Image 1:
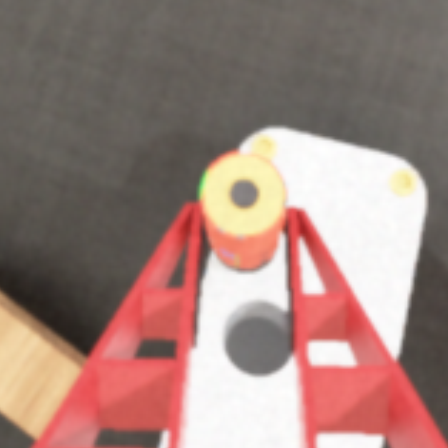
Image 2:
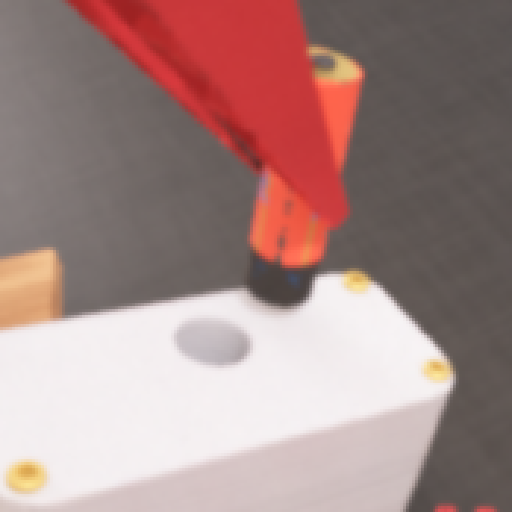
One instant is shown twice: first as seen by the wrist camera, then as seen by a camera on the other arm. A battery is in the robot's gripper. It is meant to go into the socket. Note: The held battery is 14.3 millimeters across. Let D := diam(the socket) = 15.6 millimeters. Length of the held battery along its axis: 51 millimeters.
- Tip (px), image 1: (245,239)
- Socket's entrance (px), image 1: (259,337)
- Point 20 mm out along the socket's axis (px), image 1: (260,327)
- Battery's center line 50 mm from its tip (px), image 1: (244,194)
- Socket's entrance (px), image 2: (213,340)
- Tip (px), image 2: (278,288)
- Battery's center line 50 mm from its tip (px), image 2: (322,64)
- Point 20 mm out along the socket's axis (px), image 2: (229,256)
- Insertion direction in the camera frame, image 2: [-0.27, 0.79, 0.56]
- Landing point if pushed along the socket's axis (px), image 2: (275,303)
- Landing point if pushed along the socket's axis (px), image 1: (245,243)

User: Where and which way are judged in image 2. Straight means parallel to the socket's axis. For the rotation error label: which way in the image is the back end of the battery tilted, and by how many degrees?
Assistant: Left, 2°

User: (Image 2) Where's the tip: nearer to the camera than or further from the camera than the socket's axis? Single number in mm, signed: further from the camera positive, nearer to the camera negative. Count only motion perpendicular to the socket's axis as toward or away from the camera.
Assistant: 16

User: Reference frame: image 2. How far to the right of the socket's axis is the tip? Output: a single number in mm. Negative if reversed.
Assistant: 10

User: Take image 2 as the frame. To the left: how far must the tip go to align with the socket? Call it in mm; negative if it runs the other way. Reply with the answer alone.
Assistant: 10

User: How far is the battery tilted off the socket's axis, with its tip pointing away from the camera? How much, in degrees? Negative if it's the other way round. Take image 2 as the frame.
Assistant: 1

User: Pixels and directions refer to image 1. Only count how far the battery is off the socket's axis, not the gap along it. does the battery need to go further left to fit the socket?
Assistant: no

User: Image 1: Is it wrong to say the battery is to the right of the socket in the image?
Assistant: Yes
